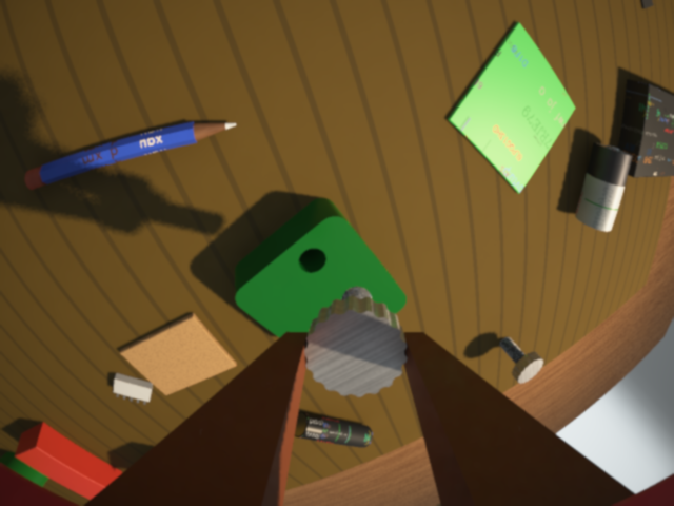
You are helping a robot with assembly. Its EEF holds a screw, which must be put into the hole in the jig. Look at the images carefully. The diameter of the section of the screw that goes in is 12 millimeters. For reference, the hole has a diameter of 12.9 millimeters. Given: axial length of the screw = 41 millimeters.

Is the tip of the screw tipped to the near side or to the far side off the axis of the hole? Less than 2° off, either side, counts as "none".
far side

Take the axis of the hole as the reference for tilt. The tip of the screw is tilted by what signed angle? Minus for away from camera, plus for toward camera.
-20.7°

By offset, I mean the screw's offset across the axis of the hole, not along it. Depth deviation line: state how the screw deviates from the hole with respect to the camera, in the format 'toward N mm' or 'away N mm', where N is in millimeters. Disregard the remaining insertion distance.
away 4.7 mm

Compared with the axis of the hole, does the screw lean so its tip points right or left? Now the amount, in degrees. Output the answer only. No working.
right, 12.1°

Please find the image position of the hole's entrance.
[312, 260]

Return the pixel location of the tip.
[356, 300]

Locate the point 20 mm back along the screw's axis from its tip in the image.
[356, 323]

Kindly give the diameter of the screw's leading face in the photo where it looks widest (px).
30 px

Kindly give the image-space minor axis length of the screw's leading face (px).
27 px

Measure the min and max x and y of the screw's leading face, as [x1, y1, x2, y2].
[342, 286, 371, 313]

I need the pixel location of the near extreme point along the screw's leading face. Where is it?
[352, 286]

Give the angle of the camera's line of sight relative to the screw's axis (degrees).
22.7°

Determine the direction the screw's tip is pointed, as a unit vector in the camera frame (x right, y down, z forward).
[0.04, -0.25, 0.97]

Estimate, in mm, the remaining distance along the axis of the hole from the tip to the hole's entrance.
32.1 mm

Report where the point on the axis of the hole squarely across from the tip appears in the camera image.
[330, 302]

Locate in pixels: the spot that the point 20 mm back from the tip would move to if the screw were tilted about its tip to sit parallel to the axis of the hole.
[375, 333]

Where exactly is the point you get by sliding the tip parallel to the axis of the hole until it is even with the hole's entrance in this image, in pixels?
[335, 259]
